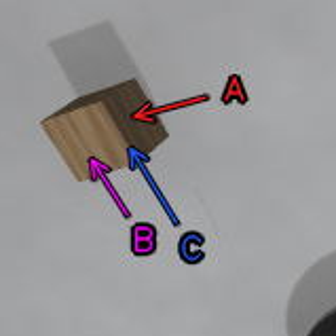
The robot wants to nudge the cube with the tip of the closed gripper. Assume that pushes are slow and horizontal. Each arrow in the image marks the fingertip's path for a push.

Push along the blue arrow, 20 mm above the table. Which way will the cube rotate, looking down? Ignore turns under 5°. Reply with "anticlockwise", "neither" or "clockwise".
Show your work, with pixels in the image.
The push goes from (176, 223) to (130, 148).
In the image, it goes mostly up.
The center of mass is at (107, 129). Projected to the push's height, it's at (96, 137).
The push's line passes right of the center of mass.
Pushing up, right of the center of mass, turns it counterclockwise.
Answer: anticlockwise
